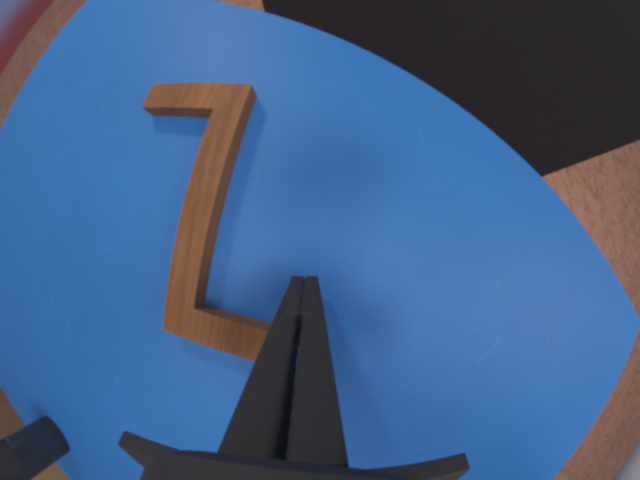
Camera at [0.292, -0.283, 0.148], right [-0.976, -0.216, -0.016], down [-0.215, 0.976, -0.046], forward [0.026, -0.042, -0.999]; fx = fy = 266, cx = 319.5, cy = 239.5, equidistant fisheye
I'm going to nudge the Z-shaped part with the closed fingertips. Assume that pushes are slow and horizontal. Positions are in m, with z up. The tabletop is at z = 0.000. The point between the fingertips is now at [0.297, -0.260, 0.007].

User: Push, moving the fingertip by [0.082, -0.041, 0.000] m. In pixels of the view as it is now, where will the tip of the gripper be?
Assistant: [188, 189]

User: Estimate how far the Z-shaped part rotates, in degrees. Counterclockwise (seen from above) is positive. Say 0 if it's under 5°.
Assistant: 0
